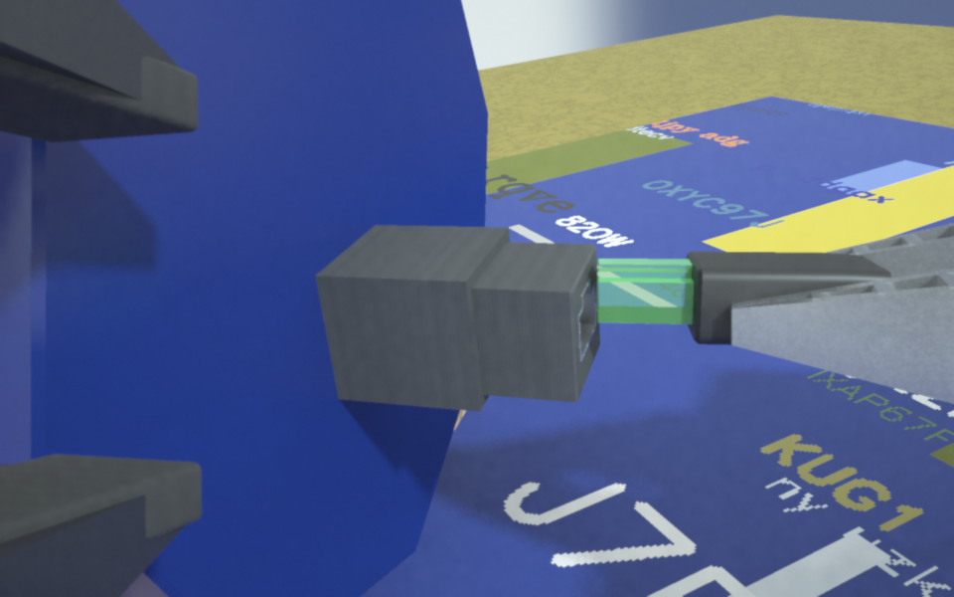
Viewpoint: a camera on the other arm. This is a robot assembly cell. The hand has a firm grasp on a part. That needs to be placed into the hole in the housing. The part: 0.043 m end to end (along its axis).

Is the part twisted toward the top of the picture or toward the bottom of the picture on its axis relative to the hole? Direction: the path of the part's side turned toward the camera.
up

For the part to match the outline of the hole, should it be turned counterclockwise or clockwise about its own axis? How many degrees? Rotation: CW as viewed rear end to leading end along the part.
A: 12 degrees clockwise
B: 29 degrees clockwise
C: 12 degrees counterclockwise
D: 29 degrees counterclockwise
C

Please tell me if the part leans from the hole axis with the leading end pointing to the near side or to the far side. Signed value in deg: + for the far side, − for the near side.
-11

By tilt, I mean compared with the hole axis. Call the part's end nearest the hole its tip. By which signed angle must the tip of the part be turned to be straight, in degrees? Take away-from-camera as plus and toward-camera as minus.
+11°

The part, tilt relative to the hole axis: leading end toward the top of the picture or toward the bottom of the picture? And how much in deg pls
down, 2 degrees

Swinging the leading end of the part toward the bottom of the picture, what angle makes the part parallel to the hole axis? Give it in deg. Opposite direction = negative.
-2

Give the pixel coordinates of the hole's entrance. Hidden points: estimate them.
[587, 320]

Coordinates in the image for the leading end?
[596, 294]

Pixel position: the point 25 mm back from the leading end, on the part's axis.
[754, 296]

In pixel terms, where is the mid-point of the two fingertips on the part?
[734, 305]

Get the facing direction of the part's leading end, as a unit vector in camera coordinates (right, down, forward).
[-0.99, -0.02, 0.13]

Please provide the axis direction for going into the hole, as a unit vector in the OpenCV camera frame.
[-0.95, -0.04, 0.32]

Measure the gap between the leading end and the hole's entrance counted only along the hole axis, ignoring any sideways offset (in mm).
1.4 mm

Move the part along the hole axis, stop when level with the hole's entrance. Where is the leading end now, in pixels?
[588, 293]

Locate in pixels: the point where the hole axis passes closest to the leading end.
[595, 321]

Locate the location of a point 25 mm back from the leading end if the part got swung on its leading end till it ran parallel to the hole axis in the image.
[757, 300]

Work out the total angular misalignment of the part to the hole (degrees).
11 degrees
